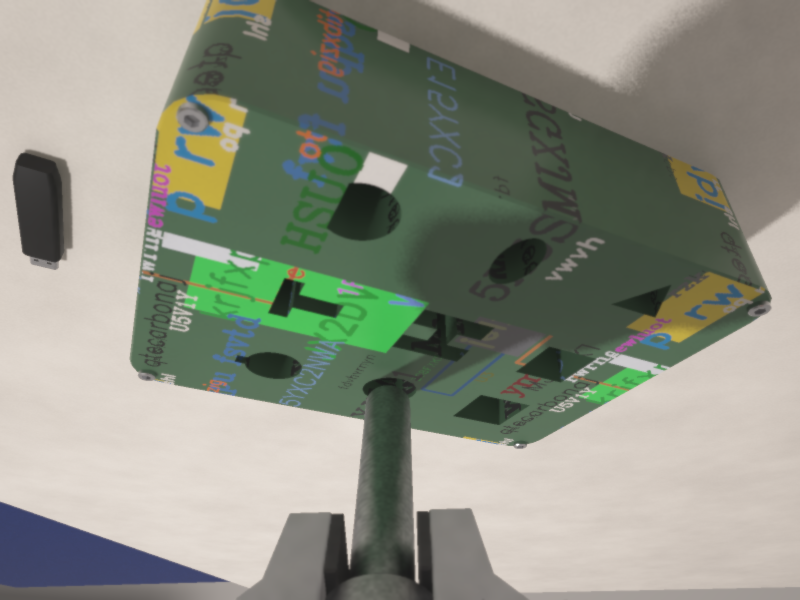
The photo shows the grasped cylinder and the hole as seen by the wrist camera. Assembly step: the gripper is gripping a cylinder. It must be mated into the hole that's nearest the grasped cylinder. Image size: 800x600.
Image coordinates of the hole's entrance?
[389, 390]

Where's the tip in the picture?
[388, 401]

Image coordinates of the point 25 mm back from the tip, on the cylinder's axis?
[386, 453]

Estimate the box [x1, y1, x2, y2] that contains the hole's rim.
[362, 377, 416, 401]

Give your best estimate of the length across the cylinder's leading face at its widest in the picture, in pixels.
33

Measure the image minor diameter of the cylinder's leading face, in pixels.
28

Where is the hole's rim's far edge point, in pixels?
[389, 401]

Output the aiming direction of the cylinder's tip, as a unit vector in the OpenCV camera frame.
[0.00, -0.38, 0.92]

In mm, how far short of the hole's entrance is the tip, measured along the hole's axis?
5.5 mm

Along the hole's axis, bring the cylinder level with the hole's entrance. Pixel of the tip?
[388, 384]

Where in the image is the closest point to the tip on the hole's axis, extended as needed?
[389, 406]

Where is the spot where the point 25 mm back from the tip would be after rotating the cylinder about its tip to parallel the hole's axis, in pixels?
[386, 485]

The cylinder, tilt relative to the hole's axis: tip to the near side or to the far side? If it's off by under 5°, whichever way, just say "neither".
far side

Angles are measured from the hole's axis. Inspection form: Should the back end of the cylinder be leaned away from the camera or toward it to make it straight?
The back end should be leaned 33° away from the camera.

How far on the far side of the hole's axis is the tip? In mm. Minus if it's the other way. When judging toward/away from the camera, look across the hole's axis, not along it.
-3.5

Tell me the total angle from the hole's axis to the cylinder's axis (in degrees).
33
